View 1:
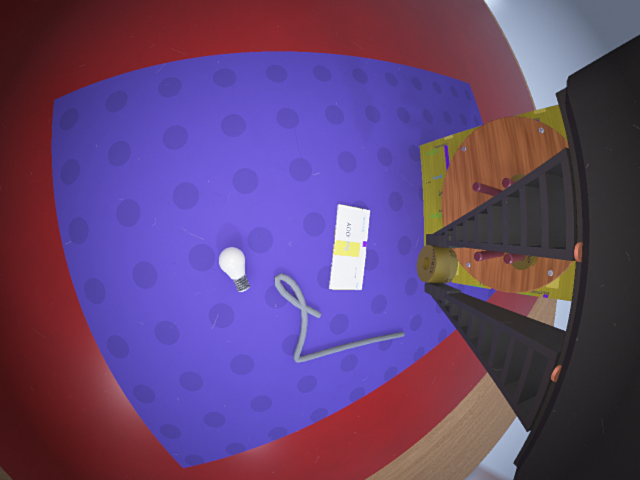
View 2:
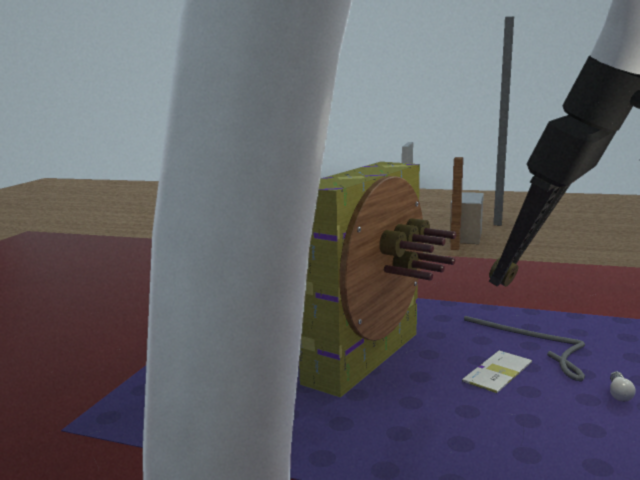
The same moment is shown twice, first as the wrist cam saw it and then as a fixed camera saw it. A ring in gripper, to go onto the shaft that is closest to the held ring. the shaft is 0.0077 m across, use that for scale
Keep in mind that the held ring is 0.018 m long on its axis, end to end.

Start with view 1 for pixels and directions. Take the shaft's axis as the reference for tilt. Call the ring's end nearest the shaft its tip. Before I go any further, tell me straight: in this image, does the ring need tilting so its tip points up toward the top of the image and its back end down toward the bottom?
Yes
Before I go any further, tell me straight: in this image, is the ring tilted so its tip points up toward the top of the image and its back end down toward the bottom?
No
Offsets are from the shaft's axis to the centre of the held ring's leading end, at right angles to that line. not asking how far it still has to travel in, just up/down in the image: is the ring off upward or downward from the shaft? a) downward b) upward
a
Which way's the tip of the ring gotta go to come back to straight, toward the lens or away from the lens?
Away
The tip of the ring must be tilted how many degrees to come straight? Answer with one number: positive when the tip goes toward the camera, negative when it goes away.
-16°
